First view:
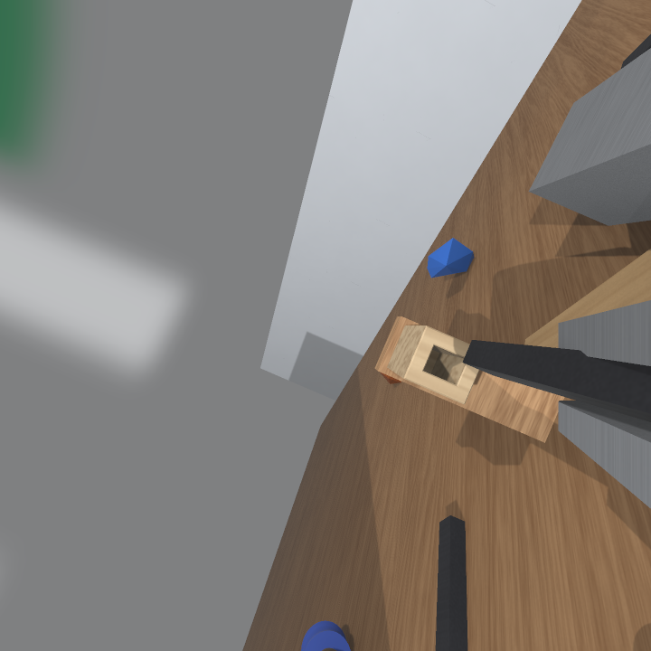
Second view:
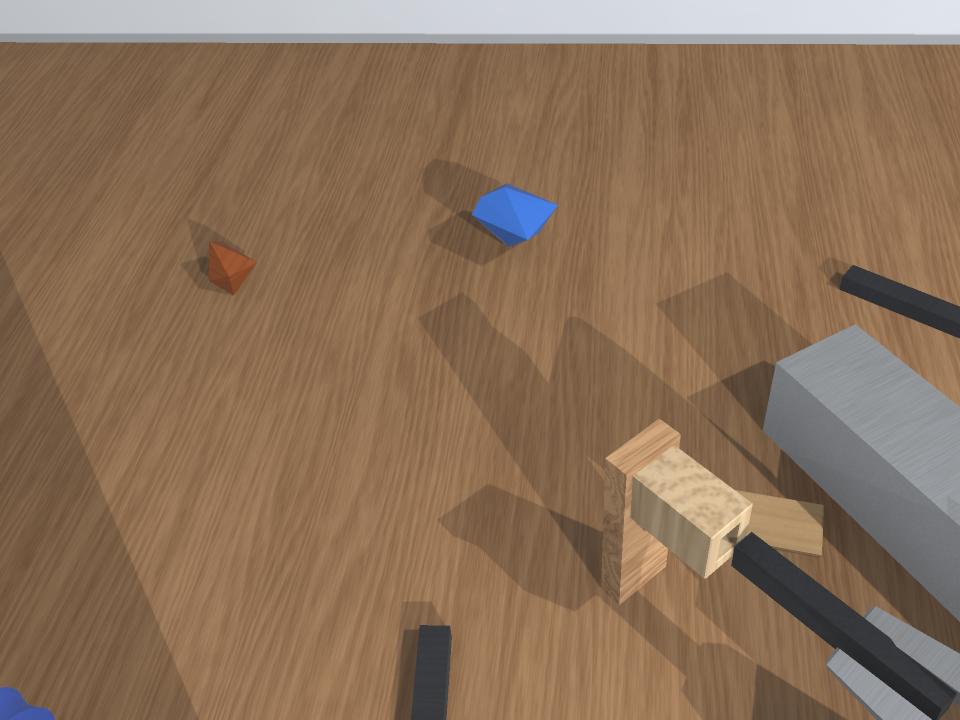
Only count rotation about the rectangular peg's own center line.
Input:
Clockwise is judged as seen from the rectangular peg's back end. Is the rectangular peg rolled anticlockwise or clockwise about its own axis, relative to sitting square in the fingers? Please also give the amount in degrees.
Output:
Clockwise, 23°

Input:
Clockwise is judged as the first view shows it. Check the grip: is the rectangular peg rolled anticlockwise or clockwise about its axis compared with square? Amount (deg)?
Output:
Clockwise, 23°

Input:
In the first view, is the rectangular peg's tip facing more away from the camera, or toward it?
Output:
Away
